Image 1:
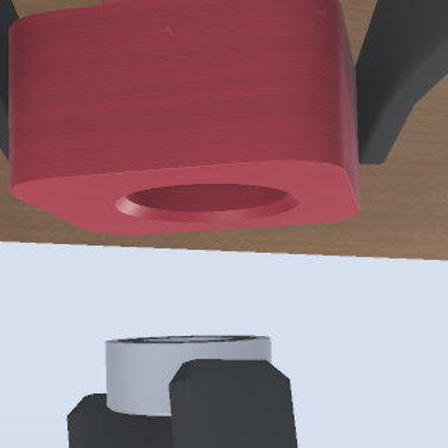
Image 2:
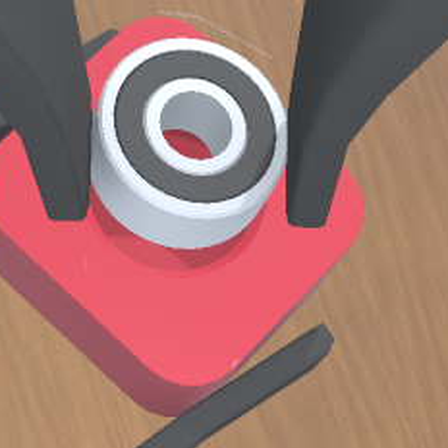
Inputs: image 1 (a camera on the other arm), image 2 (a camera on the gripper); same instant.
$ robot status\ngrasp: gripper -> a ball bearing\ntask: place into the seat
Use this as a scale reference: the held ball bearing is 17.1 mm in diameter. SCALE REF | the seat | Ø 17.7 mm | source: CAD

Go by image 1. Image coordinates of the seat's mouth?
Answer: (207, 205)

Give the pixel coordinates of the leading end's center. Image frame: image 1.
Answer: (188, 339)

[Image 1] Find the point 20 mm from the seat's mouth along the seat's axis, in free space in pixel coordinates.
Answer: (210, 389)

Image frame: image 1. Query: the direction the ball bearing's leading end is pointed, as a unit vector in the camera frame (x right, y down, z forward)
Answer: [-0.02, -1.00, -0.05]

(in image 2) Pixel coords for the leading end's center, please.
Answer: (179, 161)

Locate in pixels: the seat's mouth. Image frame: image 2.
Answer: (174, 186)

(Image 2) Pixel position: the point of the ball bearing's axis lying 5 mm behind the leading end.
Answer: (191, 135)

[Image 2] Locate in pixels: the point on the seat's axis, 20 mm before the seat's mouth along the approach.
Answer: (202, 99)

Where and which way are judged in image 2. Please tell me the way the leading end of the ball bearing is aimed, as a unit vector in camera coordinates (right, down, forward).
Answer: [-0.24, 0.22, 0.95]

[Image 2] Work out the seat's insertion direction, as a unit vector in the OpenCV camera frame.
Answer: [-0.16, 0.16, 0.97]

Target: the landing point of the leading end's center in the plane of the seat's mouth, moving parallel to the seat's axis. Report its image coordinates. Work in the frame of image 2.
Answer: (160, 218)

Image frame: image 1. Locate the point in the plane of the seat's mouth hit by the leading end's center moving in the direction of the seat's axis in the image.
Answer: (185, 199)

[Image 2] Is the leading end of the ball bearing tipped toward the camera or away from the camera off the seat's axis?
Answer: toward

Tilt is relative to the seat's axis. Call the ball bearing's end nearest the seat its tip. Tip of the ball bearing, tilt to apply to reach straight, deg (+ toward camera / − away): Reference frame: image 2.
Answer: -4.9°

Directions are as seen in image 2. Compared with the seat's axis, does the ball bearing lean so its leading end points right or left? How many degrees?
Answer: 3.7° left

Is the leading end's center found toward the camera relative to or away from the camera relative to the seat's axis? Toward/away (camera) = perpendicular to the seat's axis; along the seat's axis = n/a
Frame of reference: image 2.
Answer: toward

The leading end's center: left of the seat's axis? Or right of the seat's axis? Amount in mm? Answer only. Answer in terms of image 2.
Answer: 0.3 mm left

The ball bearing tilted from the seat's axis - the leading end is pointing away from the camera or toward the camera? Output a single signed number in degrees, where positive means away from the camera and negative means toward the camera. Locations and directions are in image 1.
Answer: -6.1

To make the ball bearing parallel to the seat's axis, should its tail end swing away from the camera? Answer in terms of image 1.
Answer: no
